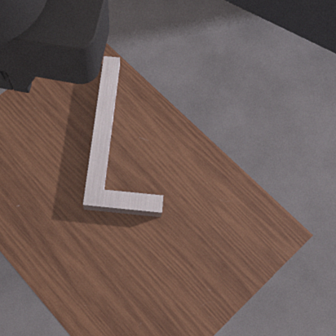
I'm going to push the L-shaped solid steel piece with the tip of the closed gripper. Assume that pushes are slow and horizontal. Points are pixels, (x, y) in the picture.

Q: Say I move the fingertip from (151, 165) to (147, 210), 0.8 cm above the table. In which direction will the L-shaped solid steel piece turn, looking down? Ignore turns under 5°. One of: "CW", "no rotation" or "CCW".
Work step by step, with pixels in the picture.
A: In the picture, it goes mostly down.
The center of mass is at (109, 147).
The push's line passes right of the center of mass.
Pushing down, right of the center of mass, turns it clockwise.
Answer: CW
